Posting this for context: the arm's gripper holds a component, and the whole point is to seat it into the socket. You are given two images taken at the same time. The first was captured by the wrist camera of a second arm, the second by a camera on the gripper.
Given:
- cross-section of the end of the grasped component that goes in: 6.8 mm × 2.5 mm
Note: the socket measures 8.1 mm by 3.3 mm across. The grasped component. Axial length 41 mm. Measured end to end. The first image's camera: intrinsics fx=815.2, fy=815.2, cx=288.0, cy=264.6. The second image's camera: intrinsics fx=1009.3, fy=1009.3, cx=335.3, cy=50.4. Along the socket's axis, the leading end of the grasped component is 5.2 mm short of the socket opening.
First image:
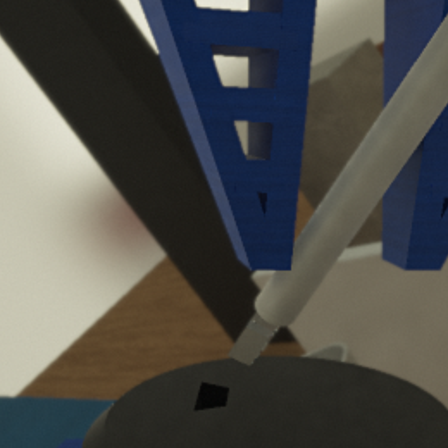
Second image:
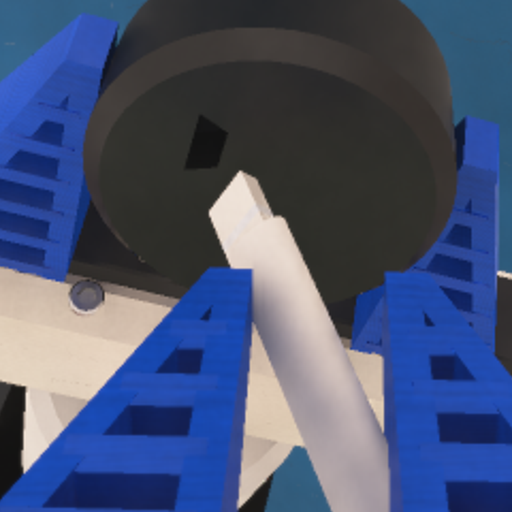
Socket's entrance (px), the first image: x=212, y=396
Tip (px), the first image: x=246, y=352
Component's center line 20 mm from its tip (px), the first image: x=349, y=202
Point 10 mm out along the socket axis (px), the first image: x=213, y=308
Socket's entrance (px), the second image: x=207, y=146
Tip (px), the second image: x=234, y=190
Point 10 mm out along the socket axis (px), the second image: x=191, y=216
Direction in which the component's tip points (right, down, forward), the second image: [-0.41, -0.73, 0.55]
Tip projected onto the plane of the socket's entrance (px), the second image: x=240, y=155
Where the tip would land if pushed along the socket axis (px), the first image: x=245, y=397
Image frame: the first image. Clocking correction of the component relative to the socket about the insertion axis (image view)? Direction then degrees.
CCW 15 deg
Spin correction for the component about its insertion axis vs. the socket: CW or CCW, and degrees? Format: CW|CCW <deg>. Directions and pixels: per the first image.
CCW 15
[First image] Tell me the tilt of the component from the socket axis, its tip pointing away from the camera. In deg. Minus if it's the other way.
11
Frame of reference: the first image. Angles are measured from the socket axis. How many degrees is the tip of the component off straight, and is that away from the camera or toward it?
11°, away from the camera
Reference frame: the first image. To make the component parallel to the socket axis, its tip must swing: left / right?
Right
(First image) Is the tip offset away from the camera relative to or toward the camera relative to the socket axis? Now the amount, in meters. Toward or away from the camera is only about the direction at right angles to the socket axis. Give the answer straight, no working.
0.0004 m toward
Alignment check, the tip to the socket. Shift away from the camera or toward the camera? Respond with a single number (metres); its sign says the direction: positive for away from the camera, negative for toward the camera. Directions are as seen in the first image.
0.0004
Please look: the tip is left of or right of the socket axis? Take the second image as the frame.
Right
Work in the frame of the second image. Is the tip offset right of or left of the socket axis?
Right
